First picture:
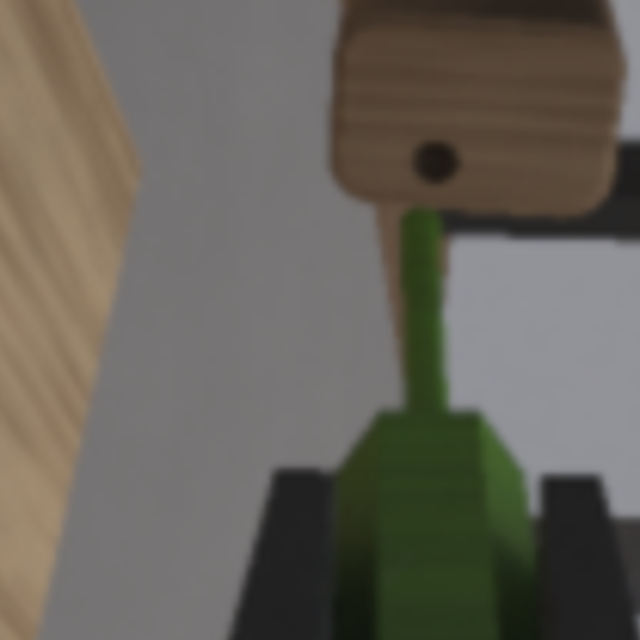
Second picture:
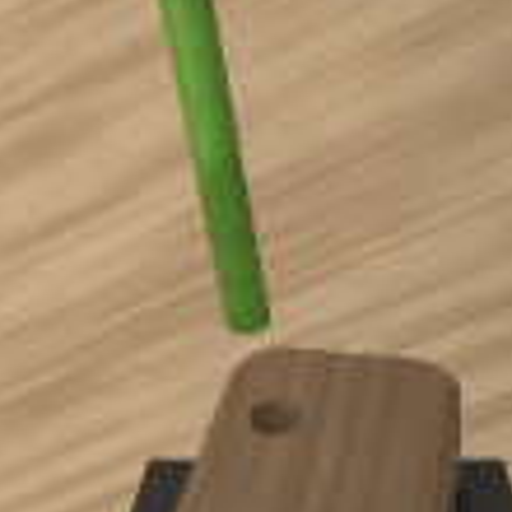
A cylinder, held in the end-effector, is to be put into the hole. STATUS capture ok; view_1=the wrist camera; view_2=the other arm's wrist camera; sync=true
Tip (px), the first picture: [419, 222]
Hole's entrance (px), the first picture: [435, 162]
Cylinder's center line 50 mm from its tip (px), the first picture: [431, 542]
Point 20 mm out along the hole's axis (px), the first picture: [433, 245]
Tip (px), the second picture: [248, 321]
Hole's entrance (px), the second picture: [277, 416]
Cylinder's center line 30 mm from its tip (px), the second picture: [193, 35]
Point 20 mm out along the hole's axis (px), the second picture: [265, 247]
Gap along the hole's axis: 10.3 mm
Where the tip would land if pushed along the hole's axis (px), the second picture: [255, 404]
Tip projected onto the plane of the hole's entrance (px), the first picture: [421, 181]
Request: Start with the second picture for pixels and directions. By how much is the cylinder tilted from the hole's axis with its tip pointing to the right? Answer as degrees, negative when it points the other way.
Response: 5
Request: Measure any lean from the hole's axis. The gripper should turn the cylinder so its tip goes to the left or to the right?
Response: So the tip goes to the left.
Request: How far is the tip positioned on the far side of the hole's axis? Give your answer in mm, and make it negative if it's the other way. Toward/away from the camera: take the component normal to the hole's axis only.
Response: 2.2
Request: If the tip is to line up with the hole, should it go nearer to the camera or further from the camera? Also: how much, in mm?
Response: Nearer, 2.2 mm
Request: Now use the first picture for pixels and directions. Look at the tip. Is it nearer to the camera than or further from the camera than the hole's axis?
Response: Further
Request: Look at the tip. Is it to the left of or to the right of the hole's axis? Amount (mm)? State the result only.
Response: Left, 1.6 mm
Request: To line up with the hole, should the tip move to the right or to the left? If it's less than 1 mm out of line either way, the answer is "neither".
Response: Right
